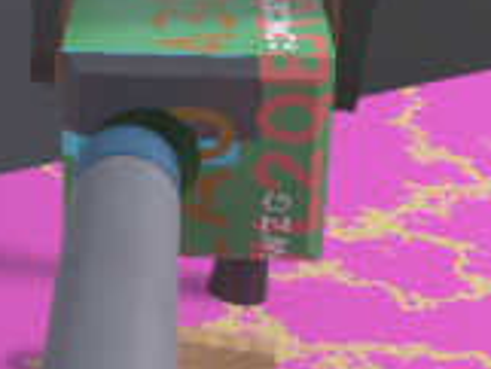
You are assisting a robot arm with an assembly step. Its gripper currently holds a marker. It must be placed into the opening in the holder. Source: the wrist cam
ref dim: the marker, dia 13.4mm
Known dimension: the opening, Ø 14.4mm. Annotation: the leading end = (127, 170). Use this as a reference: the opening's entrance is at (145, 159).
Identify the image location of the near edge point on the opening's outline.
(149, 108)
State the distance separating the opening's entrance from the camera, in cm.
18.4 cm
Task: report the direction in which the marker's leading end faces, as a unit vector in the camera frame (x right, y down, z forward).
[0.04, -0.35, 0.94]
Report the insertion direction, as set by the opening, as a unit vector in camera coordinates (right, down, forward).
[0.04, -0.35, 0.94]
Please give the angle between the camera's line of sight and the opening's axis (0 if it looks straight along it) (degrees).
26
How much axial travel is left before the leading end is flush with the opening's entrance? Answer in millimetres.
2 mm
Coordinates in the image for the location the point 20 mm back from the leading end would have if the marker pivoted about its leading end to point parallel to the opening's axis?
(120, 247)
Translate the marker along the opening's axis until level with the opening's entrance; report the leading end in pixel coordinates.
(127, 163)
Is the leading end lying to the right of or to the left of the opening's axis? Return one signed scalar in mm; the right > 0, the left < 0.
-2
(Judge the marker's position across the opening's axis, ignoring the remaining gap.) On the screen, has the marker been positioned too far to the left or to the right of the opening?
It has been positioned too far to the left.
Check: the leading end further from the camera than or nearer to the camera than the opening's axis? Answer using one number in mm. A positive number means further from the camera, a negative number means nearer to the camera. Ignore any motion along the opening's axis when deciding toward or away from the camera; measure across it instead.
1
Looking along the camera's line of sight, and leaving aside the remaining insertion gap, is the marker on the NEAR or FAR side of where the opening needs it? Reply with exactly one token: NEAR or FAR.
FAR
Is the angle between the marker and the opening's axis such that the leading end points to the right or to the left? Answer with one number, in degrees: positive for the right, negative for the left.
0
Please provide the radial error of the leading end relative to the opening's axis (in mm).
2
